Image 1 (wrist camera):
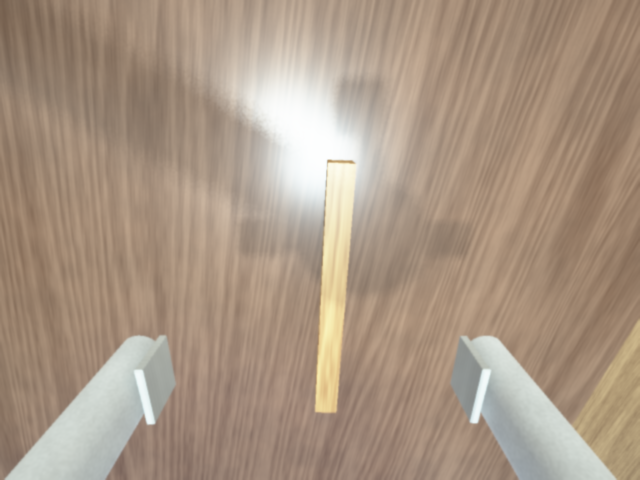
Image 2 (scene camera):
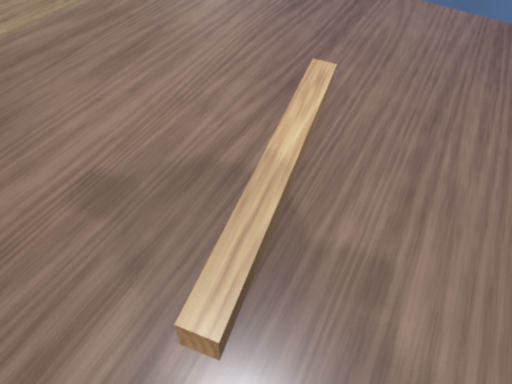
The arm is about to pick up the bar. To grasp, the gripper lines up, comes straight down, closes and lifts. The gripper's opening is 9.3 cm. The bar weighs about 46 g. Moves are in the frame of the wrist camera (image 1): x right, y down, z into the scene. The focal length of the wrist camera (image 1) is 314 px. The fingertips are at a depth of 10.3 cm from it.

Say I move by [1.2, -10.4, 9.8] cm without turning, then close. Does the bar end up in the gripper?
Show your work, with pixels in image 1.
Open fingertips: [263, 139] and [407, 140]
Their height above the table: 0.7 cm
Way in: clear.
Between the pads: nothing. They close 0.3 cm to the side of it.
Answer: No.

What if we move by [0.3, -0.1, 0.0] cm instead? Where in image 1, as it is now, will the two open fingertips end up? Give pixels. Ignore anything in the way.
[180, 356] and [463, 356]

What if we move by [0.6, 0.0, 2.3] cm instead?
[215, 337] and [445, 337]

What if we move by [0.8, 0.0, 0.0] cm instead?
[195, 360] and [477, 359]

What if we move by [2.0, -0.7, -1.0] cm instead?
[224, 349] and [535, 349]
